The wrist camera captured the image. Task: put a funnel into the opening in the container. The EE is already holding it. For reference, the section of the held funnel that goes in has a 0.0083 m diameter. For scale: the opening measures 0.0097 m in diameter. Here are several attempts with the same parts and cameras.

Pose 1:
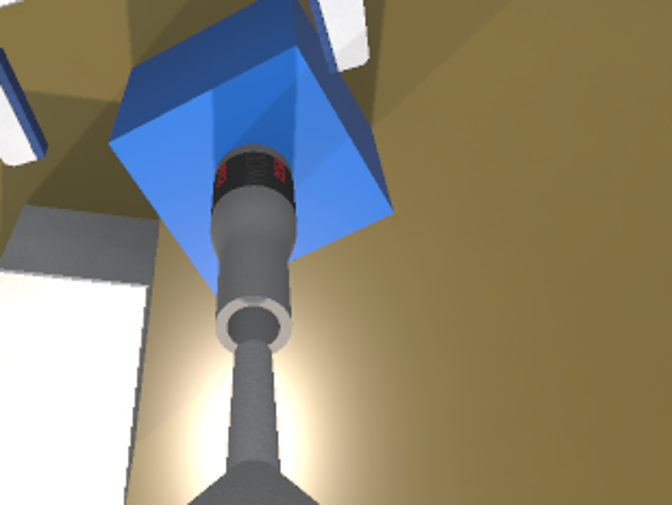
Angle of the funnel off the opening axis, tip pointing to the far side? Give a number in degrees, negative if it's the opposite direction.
0

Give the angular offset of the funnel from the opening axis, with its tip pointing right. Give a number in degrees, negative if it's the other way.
0

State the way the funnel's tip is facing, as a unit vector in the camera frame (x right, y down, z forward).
[0.00, -0.39, 0.92]

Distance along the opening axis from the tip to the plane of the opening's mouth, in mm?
6.9 mm

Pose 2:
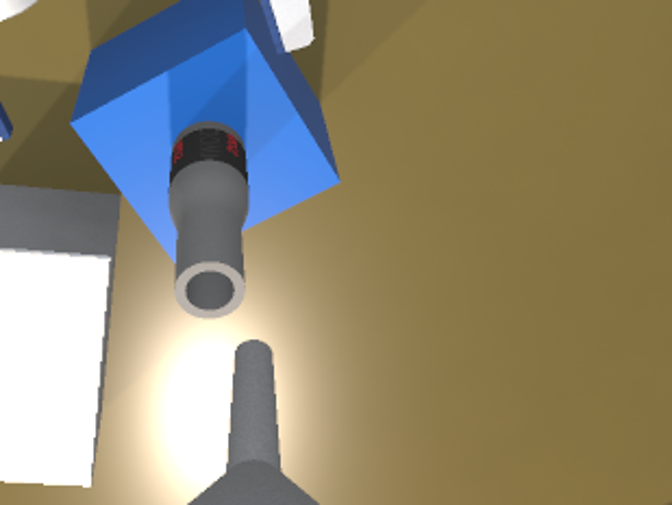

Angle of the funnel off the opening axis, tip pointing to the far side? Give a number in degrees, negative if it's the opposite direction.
2

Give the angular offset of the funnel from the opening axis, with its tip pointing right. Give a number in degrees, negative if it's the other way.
3

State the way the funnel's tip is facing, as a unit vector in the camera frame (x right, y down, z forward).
[0.00, -0.39, 0.92]

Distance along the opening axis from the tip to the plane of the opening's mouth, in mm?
21.8 mm

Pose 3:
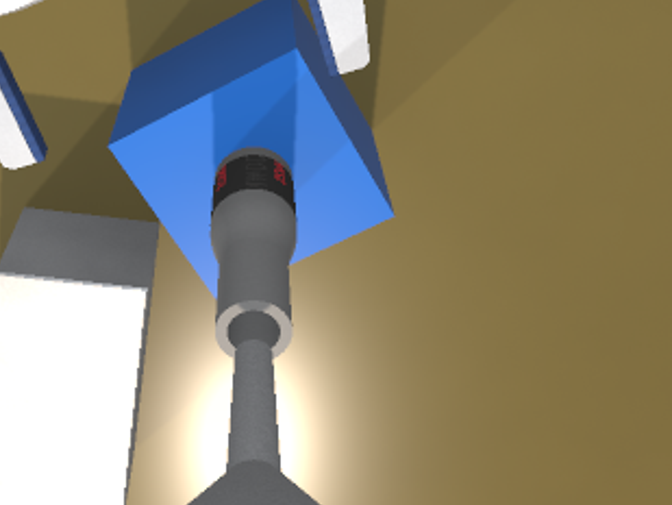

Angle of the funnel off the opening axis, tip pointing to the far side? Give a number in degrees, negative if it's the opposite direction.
0

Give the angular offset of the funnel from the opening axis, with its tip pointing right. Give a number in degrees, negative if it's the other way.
0

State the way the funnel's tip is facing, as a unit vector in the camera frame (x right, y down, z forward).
[0.00, -0.39, 0.92]

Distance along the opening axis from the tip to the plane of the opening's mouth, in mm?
5.9 mm

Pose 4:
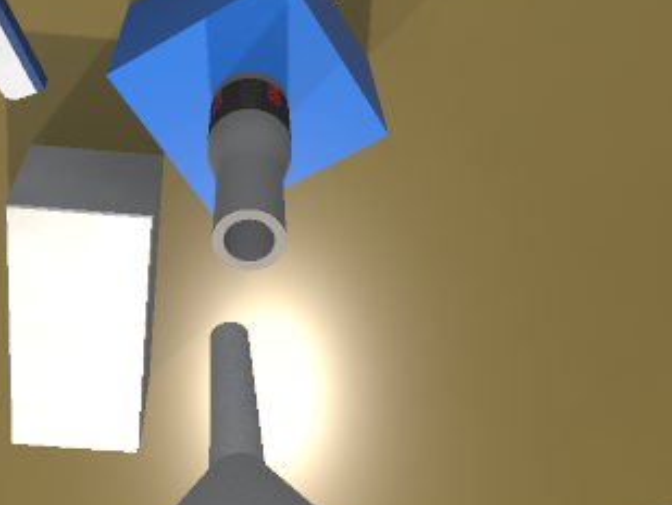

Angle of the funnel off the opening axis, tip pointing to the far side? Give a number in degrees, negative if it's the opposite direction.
-2

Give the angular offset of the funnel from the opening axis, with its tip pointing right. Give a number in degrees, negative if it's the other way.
-4

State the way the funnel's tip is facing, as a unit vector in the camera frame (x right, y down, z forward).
[-0.07, -0.47, 0.88]

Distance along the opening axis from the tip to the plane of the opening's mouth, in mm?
18.3 mm
